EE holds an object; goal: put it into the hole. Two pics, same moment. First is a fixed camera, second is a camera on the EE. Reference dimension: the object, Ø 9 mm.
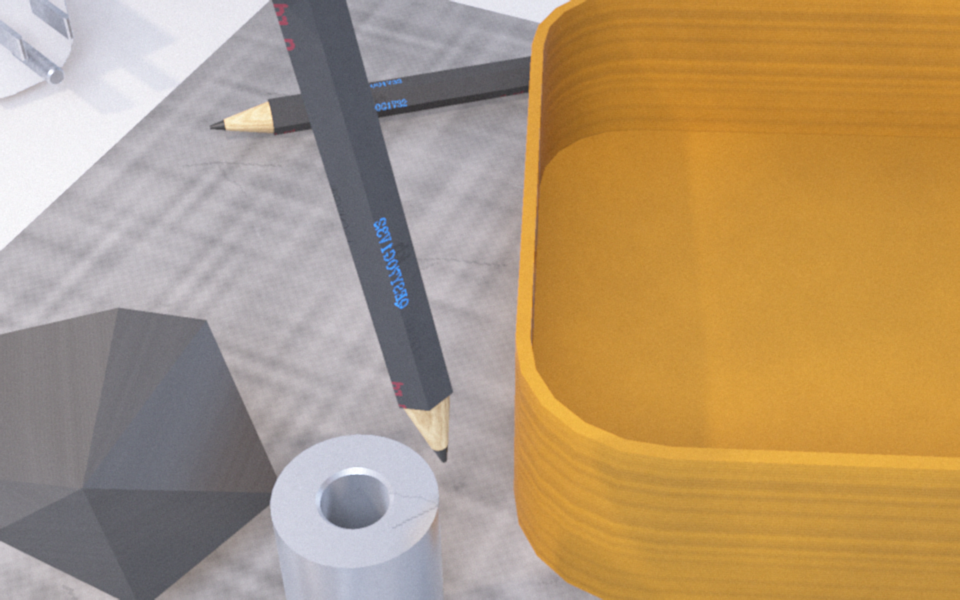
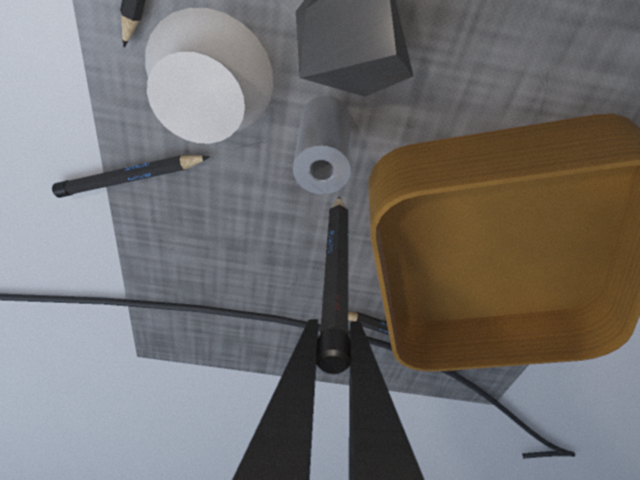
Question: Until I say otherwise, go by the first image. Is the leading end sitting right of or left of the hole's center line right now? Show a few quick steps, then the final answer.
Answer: Leading end at [444, 460], hole at [354, 498]
Gap along the axis ≈ 3.1 mm
Pushed straight in, it lands at [444, 474]
Its miss has a component of 91.6 px right
Scale that way ≈ 6.84 px/mm
Offset = 91.6 / 6.84 = 13.4 mm
So: right
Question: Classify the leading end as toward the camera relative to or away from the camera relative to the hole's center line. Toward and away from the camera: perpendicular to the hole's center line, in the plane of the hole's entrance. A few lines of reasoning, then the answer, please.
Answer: The first image: leading end at [444, 460], hole at [354, 498]
The second image: leading end at [339, 197], hole at [321, 171]
Let g be the gap along the axis, d the offset away from the first image's camera, and s the offset to the right in the first image
s ≈ 13.4 mm
In the first image it looks 3.8 mm out along the axis: 0.62 g + 0.78 d - 0.04 s = 3.8
In the second image it looks 10.7 mm out along the axis: 0.56 g - 0.36 d + 0.75 s = 10.7
Solving: g = 3.1 mm, d = 3.1 mm
So: away
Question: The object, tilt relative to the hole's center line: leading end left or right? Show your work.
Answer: Leading end at [444, 460]
50 mm back along its center line: [364, 189]
If it were straight, that would be at [433, 195]
The difference has a component of 67.4 px left
At about 8.19 px/mm, that's 67.4 / 8.19 = 8.2 mm
Its back end leans asin(8.2 / 50) = 9° that way, so its leading end points right
So: right
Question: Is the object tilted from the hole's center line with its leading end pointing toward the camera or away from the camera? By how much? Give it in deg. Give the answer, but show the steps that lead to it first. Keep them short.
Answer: If it were straight, the object would be seen about 40° from end-on
It's seen about 44° from end-on
Its back end leans 44 - 40 = 4° away from the camera, so its leading end points toward the camera
So: toward, 4°
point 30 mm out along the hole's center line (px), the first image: [338, 354]
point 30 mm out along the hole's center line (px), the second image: [317, 215]
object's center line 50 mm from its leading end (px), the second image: [336, 263]
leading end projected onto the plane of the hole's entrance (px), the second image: [339, 193]
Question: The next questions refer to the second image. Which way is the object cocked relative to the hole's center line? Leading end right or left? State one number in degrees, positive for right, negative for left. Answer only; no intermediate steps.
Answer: 0
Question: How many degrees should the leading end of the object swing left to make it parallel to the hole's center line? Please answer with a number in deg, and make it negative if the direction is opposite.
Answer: 0
